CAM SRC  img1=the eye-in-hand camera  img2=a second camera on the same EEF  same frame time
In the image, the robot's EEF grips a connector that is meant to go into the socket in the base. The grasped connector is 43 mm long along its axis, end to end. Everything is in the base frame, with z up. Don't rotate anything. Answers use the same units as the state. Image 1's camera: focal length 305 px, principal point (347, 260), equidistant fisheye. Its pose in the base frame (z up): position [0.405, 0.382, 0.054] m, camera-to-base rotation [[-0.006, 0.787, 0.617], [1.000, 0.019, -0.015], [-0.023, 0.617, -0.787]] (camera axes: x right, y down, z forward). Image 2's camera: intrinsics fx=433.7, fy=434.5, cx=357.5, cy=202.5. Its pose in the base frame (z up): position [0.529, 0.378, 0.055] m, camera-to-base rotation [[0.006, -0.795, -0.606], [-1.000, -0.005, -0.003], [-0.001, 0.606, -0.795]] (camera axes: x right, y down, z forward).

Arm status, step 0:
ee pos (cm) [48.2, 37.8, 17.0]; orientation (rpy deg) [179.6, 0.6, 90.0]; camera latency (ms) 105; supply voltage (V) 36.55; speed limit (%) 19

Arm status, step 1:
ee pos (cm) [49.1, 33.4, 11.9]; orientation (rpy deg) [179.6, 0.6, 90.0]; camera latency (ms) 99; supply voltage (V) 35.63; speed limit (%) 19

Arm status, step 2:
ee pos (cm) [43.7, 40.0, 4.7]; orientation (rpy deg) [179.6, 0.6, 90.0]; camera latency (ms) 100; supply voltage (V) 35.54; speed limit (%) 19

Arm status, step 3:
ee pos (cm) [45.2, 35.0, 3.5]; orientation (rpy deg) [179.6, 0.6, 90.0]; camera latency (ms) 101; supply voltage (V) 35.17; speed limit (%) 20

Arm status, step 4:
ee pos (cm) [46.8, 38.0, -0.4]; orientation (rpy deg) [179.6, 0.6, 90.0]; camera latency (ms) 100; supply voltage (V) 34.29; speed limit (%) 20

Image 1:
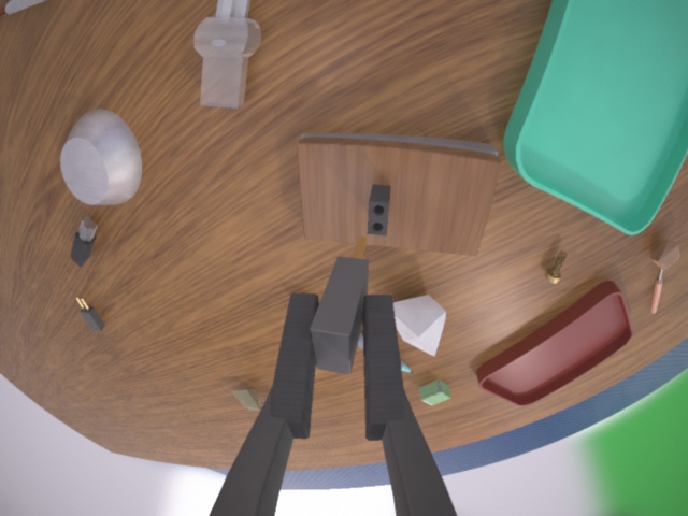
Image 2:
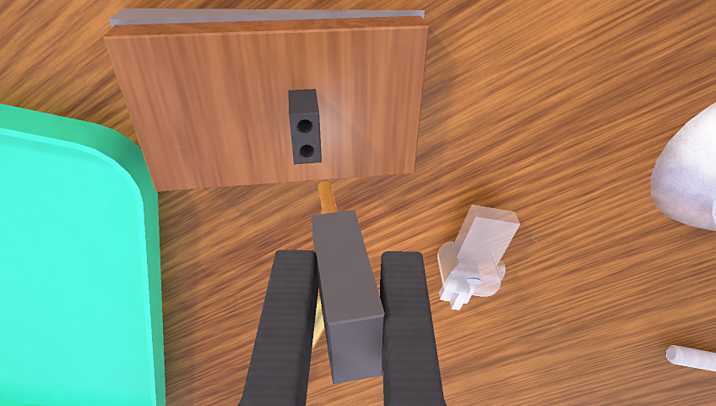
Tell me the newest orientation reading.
[179.6, 0.6, 90.0]

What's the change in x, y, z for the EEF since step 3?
[1.6, 3.0, -3.9]

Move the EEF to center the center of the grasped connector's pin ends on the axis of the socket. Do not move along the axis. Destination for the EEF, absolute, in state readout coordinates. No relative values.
[47.1, 38.3, -0.4]
